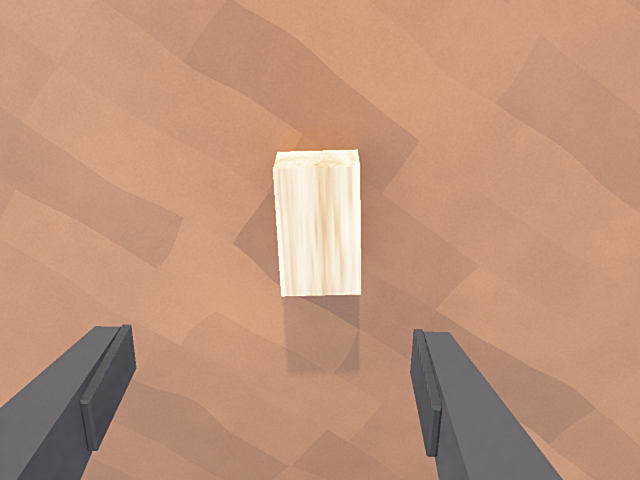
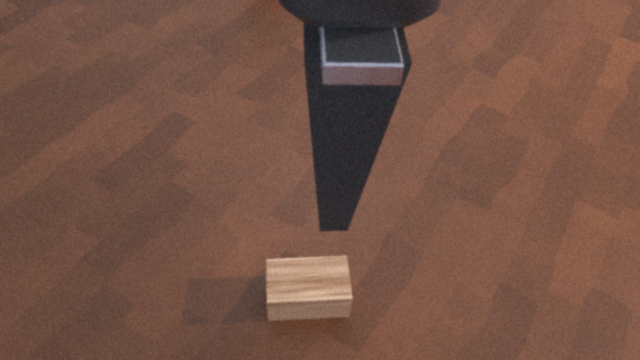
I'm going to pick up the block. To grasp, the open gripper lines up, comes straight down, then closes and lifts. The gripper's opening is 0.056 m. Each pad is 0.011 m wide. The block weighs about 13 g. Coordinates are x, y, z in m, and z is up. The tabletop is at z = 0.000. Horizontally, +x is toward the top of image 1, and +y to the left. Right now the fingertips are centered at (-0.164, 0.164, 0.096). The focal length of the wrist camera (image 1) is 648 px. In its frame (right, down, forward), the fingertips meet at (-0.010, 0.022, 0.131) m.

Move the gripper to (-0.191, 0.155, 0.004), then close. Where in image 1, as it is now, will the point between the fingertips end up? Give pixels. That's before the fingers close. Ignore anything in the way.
(322, 269)

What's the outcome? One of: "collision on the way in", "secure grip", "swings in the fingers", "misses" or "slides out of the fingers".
secure grip

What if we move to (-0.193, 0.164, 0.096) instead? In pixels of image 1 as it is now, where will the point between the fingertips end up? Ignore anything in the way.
(277, 460)

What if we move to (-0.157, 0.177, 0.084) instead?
(216, 287)
